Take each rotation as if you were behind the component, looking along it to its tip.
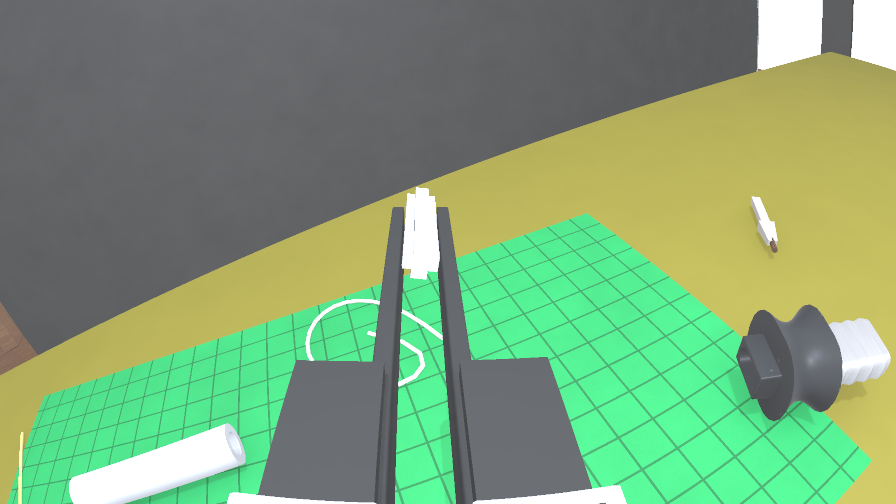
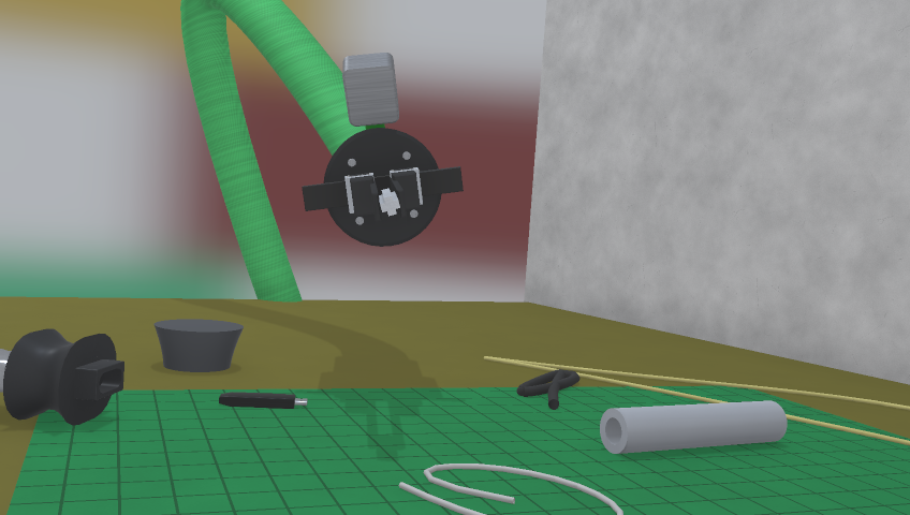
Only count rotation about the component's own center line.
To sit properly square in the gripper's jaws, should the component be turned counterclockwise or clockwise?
counterclockwise
